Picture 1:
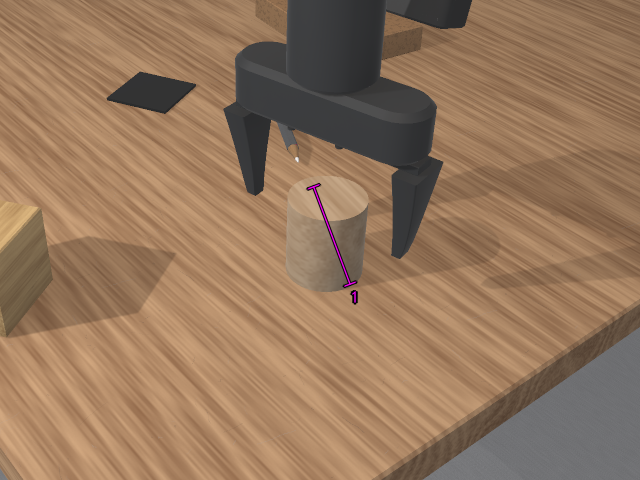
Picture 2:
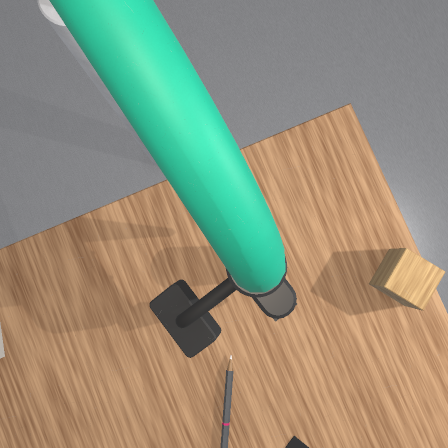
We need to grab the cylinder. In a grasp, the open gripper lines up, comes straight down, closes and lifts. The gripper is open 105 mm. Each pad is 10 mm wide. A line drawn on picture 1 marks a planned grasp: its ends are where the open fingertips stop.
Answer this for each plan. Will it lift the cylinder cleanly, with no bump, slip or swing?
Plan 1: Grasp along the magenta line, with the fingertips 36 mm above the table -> Yes.
